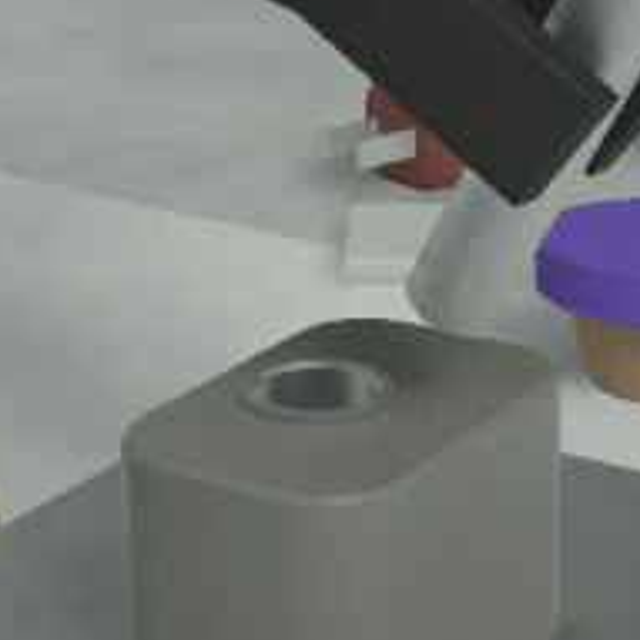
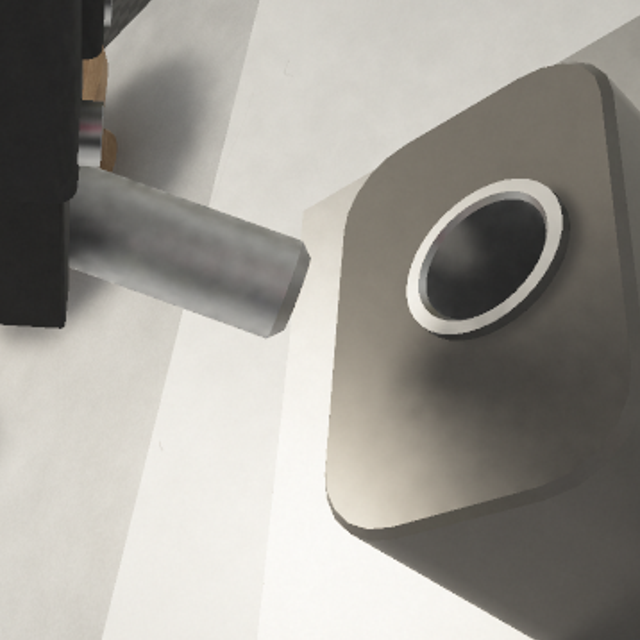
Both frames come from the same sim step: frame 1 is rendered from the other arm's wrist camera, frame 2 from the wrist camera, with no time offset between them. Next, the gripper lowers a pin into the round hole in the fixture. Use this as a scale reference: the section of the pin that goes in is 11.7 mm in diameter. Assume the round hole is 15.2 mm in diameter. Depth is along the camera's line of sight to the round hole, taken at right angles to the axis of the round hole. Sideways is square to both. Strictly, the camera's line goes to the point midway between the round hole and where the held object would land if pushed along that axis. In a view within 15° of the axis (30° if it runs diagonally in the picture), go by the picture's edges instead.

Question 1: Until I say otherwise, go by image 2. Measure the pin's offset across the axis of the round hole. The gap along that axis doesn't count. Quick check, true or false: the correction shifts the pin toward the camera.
True

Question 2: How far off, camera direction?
5.7 mm too far from the camera.

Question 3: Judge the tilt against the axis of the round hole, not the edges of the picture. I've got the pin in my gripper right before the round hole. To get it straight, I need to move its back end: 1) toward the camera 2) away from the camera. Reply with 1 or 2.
1

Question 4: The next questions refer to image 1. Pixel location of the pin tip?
(445, 307)

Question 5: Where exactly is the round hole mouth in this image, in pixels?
(315, 385)

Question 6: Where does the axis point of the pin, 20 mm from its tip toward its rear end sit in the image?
(510, 193)

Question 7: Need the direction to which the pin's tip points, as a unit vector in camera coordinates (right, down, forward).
[-0.27, 0.73, 0.63]

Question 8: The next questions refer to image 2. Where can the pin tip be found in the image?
(296, 294)

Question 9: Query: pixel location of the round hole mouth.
(479, 255)

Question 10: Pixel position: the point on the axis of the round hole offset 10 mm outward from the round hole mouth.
(422, 206)

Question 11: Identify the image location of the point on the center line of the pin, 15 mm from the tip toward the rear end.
(171, 249)

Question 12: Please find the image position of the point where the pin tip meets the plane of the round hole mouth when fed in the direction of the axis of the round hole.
(364, 343)

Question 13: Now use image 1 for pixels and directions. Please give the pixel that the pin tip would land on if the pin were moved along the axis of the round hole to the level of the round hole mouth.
(446, 397)

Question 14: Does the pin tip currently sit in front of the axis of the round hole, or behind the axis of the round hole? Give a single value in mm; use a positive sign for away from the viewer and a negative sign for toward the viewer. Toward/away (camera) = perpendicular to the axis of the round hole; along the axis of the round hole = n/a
-3.8

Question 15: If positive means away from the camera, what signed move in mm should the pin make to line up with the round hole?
+3.8 mm
